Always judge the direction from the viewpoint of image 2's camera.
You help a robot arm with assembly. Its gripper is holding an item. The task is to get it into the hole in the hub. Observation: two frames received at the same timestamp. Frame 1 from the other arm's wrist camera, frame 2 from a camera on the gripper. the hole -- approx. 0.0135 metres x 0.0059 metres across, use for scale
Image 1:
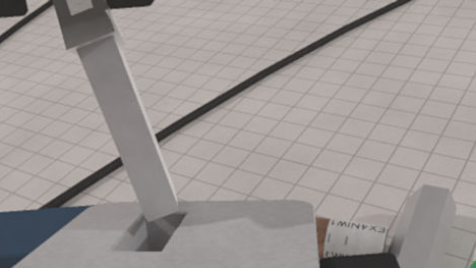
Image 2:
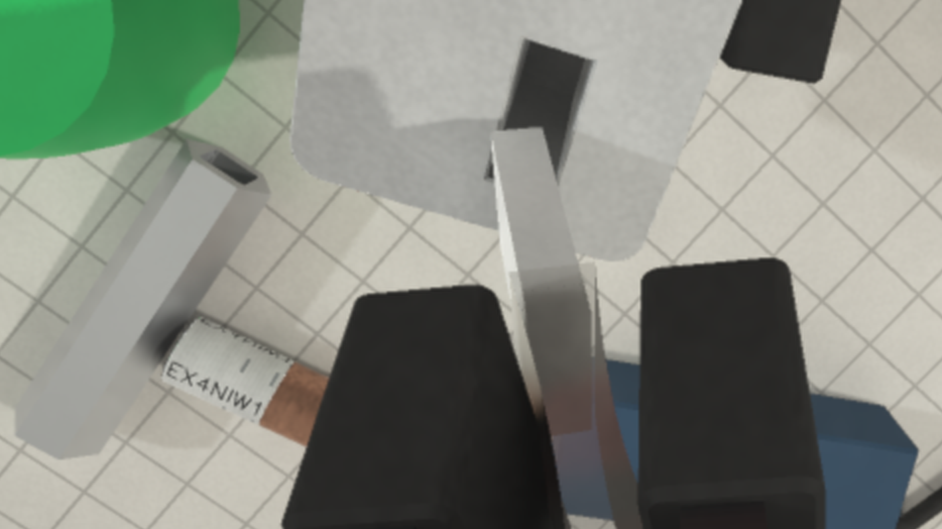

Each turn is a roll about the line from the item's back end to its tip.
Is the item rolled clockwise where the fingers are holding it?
Yes
